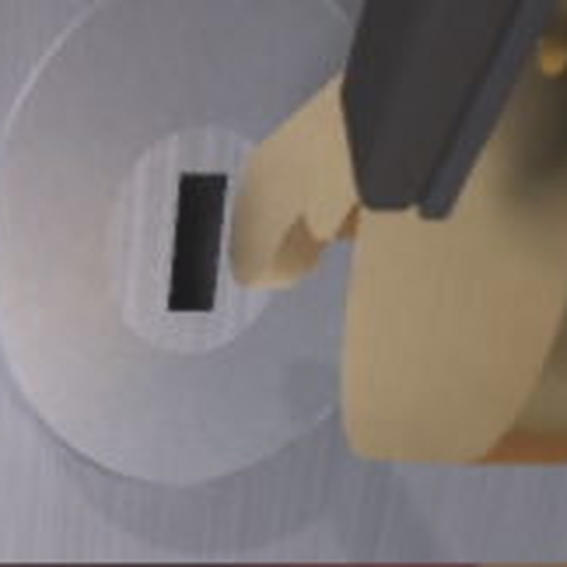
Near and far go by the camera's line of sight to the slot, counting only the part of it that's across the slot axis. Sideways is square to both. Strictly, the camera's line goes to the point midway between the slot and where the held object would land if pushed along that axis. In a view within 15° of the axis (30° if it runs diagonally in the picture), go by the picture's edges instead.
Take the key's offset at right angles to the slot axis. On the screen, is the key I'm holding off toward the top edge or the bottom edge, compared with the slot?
bottom
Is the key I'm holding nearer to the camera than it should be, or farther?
It's farther than it should be.
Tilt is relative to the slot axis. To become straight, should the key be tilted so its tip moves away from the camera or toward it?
It should be tilted so its tip moves toward the camera.
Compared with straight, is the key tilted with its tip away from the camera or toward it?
It's tilted with its tip away from the camera.
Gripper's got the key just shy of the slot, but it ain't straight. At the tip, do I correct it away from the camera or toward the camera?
Toward
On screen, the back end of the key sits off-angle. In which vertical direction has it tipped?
Up
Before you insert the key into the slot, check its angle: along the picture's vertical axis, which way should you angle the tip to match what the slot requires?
Up
